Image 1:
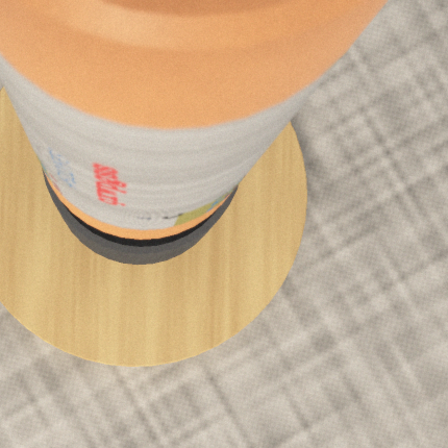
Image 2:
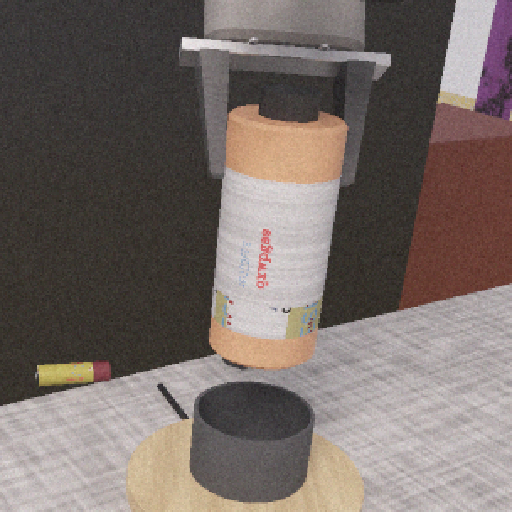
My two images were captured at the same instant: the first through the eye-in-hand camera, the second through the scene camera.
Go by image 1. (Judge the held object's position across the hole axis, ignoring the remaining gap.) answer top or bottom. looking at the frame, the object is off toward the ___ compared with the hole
bottom
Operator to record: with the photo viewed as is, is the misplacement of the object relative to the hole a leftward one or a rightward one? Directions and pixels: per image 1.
Leftward
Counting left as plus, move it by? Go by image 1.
-1 mm
